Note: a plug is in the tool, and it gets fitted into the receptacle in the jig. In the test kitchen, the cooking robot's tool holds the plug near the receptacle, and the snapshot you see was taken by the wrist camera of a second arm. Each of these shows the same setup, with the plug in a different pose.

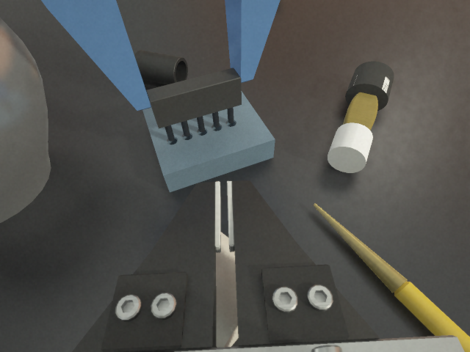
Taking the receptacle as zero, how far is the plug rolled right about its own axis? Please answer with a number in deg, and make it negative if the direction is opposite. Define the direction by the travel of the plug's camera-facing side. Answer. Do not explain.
0
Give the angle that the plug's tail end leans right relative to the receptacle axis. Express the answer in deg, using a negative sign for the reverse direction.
0
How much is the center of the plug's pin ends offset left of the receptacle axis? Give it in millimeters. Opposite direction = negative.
0
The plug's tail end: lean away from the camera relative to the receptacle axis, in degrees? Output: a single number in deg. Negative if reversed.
0
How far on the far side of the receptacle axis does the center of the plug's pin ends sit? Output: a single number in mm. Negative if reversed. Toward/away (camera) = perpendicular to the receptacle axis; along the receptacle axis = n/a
0
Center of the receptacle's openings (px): [202, 131]
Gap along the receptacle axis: 1 mm

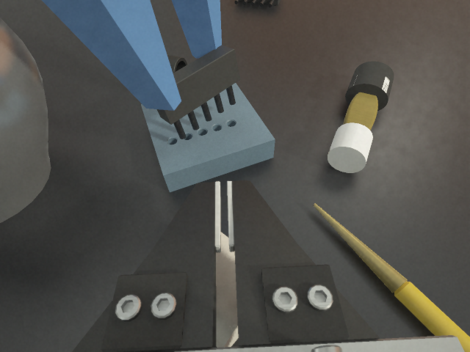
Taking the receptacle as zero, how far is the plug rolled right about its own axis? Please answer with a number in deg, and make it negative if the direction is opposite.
20
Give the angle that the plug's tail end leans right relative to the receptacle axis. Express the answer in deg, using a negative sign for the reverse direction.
-8
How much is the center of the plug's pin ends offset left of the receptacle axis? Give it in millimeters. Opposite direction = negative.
-4
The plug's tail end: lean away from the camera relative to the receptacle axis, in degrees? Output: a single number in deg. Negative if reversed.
6
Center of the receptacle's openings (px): [202, 131]
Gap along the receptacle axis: 8 mm

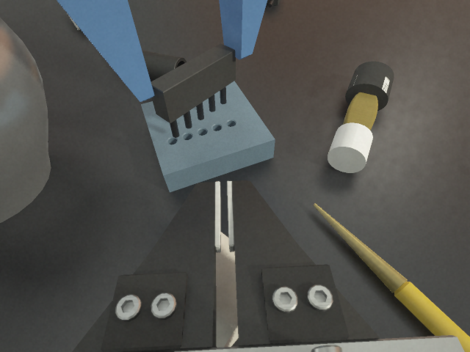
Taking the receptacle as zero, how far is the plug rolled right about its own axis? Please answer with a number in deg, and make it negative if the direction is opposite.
27
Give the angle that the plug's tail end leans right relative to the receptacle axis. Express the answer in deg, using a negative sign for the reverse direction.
2
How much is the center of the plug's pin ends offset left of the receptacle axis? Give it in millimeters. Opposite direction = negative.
-1
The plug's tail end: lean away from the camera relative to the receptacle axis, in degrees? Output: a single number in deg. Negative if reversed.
0
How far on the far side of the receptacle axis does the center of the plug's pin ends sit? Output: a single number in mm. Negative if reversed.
-2
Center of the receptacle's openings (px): [202, 131]
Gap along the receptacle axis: 11 mm
